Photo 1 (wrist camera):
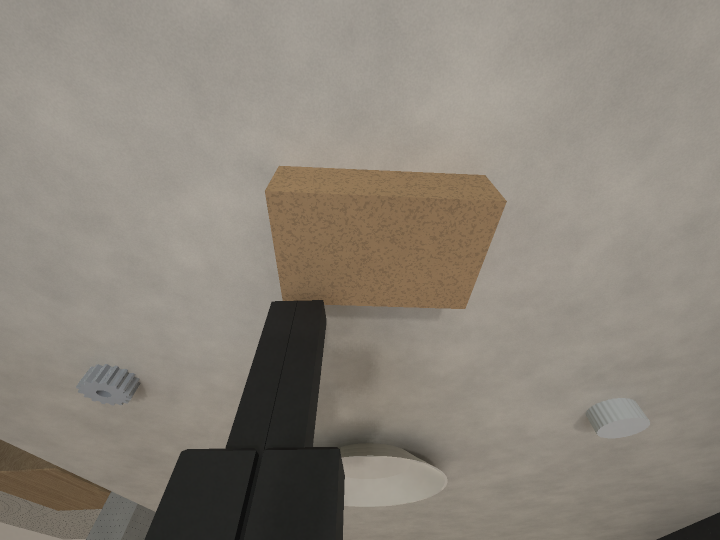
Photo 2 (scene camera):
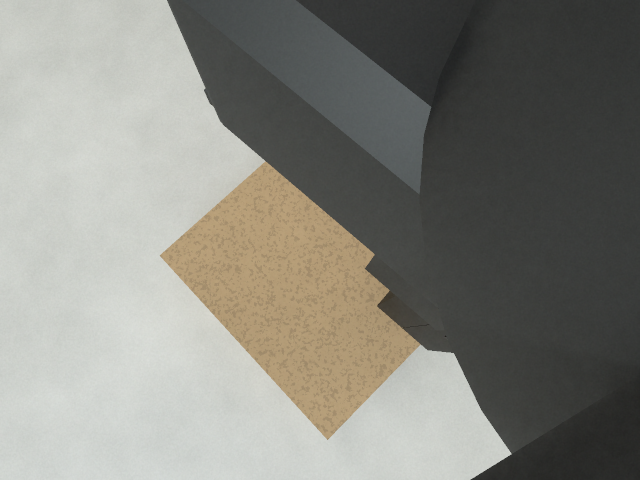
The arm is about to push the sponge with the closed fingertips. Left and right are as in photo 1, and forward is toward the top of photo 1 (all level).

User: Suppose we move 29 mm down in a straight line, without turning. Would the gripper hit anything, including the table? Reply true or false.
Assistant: true
